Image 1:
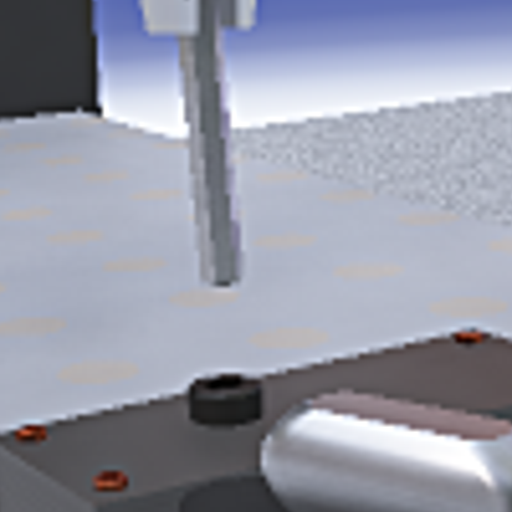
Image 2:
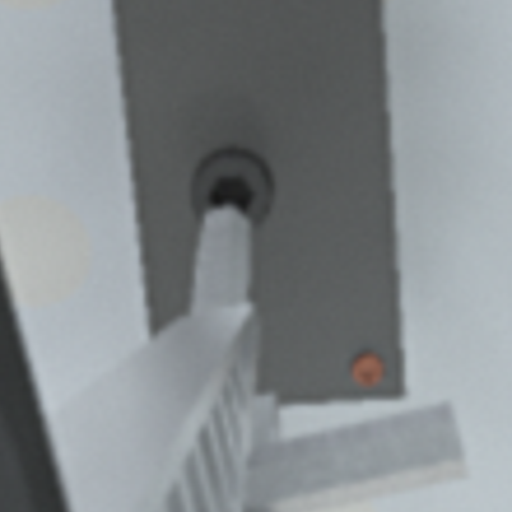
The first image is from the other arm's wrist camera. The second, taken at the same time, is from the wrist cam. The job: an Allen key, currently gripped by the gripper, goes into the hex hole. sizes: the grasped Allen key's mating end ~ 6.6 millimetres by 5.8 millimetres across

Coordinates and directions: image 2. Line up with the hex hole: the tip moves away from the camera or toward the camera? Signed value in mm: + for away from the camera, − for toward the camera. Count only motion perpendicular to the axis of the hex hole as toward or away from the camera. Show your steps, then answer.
Image 2: tip at (225, 228), hex hole at (231, 196)
Image 1: tip at (223, 281), hex hole at (224, 384)
Let g be the gap along the axis, d the offset away from image 2's camera, and s the offset to the right in image 2
s ≈ 0.2 mm
In image 2 it looks 4.2 mm out along the axis: 0.29 g + 0.96 d = 4.2
In image 1 it looks 15.7 mm out along the axis: 0.96 g - 0.07 d - 0.28 s = 15.7
Solving: g = 16.4 mm, d = -0.6 mm
Answer: 0.6
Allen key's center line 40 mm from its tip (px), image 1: (198, 20)
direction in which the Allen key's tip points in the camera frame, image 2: [-0.04, -0.34, 0.94]
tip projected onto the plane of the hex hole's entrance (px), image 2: (233, 192)
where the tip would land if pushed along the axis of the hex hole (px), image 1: (228, 384)
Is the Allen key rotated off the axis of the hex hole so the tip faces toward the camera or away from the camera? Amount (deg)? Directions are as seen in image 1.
away, 3°
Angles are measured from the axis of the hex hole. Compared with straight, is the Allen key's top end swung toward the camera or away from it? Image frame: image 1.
The top end is swung toward the camera.
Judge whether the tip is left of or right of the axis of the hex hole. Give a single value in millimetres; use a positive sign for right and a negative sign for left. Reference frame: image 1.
0.6
